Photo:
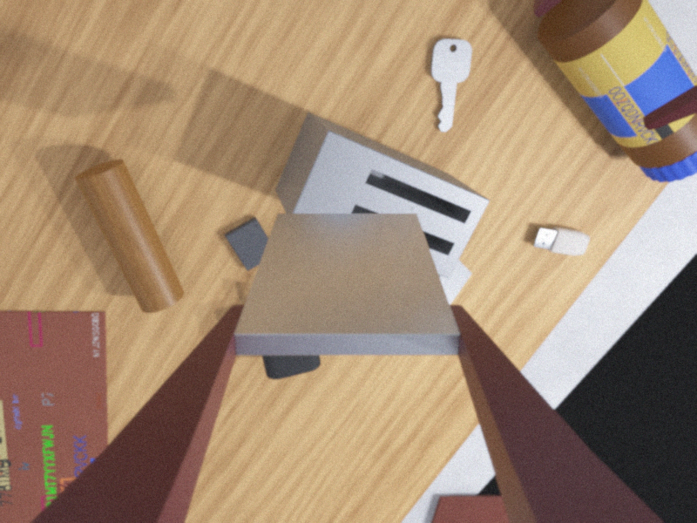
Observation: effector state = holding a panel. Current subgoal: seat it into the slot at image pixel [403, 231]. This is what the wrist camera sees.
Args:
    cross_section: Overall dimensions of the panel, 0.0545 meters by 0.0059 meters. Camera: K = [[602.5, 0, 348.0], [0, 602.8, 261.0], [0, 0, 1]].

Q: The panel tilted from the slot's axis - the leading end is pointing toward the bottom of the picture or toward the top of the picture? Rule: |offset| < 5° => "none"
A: none
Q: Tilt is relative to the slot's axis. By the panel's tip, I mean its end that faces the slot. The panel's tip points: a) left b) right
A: b
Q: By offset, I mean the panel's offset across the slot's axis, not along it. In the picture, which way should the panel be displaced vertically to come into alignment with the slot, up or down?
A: Down
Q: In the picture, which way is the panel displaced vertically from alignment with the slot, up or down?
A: Up
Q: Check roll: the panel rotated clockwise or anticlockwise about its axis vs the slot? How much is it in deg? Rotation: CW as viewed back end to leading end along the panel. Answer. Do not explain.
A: 25° anticlockwise
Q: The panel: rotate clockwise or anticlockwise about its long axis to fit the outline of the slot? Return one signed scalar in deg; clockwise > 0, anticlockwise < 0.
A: 25
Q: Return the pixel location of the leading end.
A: (347, 220)
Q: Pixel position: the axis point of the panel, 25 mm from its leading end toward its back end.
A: (347, 242)
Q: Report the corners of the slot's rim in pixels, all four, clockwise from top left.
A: (355, 204), (455, 243), (448, 255), (348, 218)
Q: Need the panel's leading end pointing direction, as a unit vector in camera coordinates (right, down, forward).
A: [0.00, -0.37, 0.93]
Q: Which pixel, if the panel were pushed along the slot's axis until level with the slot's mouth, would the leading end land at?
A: (328, 194)
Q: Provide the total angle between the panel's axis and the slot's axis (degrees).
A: 13
